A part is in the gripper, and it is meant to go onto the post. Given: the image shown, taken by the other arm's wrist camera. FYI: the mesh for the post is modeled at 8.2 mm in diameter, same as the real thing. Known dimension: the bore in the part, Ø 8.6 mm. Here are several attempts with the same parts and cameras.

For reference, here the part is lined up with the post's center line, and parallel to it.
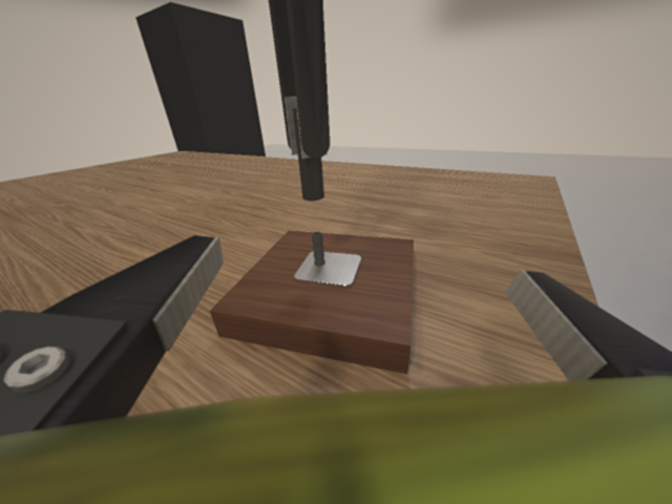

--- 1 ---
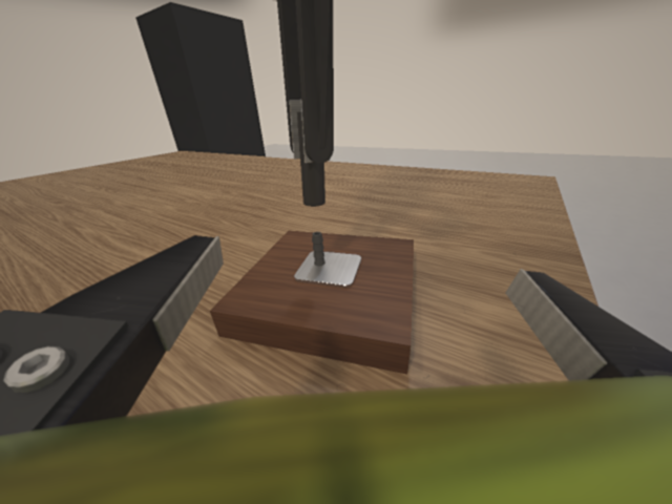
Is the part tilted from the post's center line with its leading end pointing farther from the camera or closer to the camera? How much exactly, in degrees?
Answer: 1 degree closer

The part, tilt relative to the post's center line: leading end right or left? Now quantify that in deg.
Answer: 2 degrees left

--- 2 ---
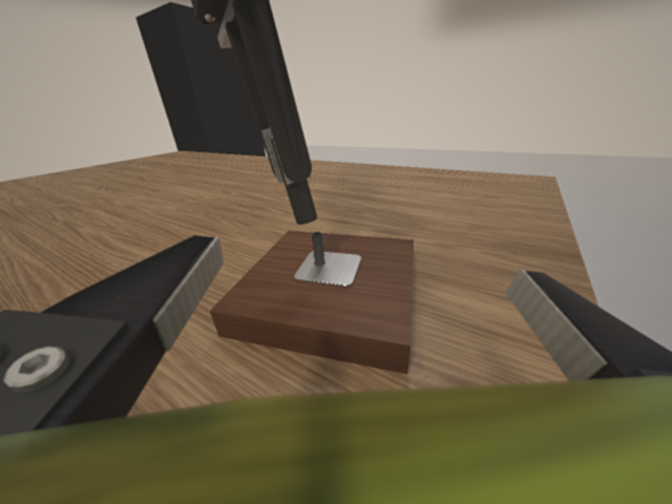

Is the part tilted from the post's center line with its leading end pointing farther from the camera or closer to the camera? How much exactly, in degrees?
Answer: 6 degrees closer

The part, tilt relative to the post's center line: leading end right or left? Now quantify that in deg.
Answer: 10 degrees right

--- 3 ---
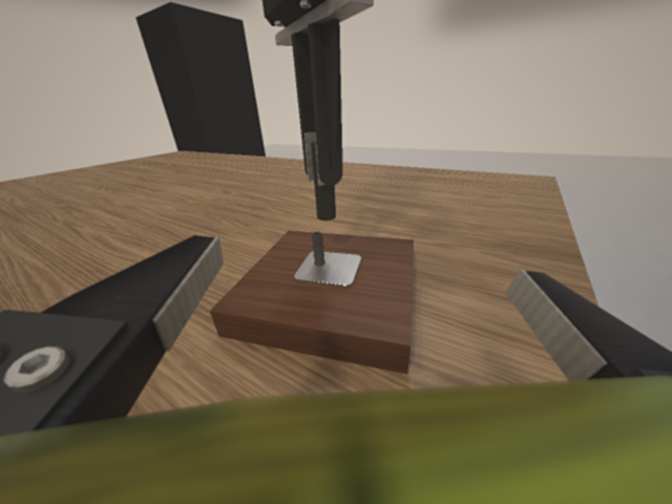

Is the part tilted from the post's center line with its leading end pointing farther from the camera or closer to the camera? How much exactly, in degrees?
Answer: 0 degrees

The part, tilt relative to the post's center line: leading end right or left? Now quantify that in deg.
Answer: 0 degrees

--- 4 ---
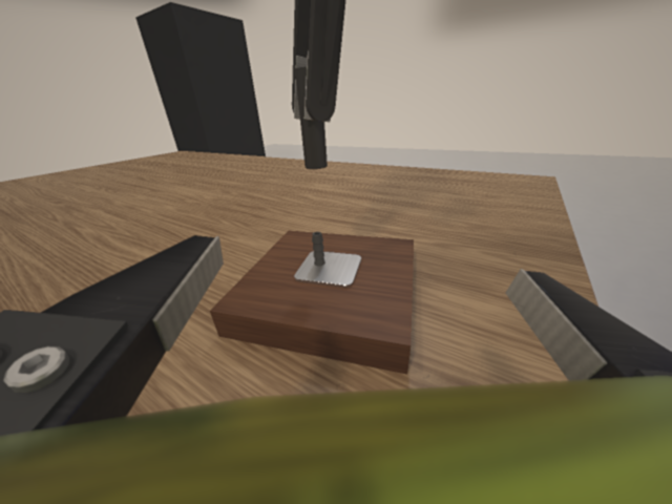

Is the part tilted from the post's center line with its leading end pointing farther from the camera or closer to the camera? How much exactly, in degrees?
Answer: 0 degrees

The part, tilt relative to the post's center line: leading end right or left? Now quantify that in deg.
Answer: 0 degrees

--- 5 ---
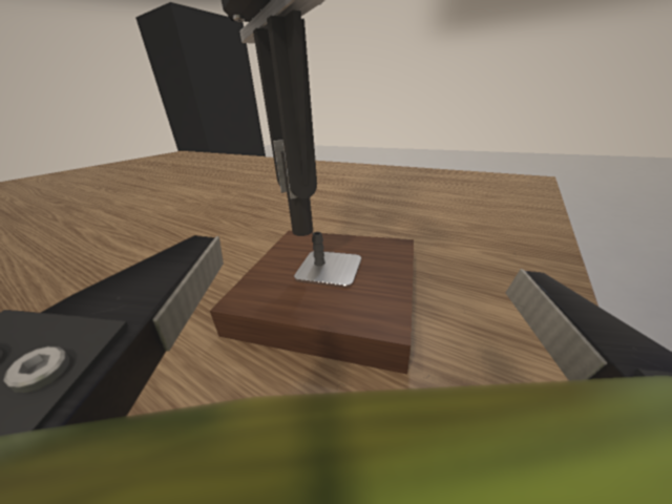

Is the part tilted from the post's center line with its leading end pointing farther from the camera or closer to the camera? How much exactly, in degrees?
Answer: 0 degrees

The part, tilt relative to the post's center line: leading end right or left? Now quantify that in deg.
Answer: 0 degrees

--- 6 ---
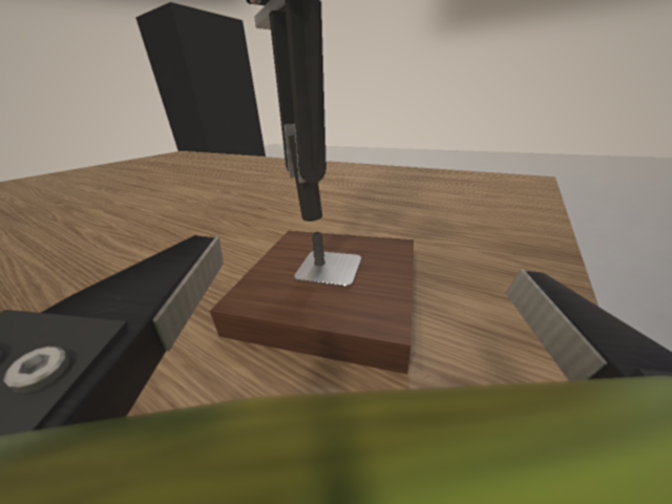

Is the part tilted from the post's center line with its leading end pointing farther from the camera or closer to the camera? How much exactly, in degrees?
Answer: 1 degree farther

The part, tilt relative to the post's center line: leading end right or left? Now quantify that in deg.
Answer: 3 degrees right

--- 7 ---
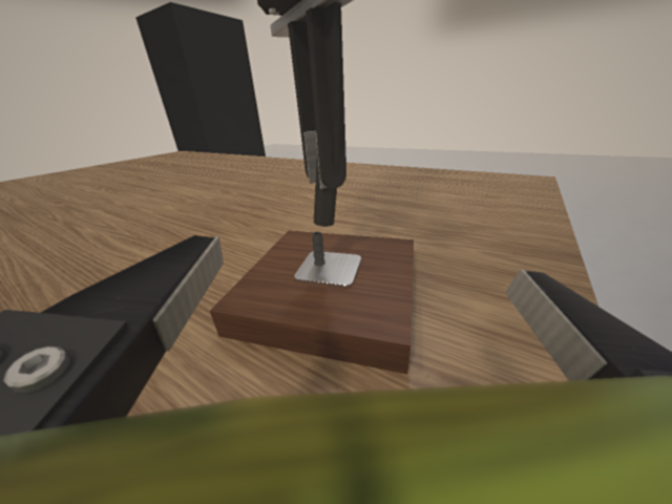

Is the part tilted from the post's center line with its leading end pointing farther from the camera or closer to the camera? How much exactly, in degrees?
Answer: 4 degrees closer

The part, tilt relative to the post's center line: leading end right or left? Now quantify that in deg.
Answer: 8 degrees left
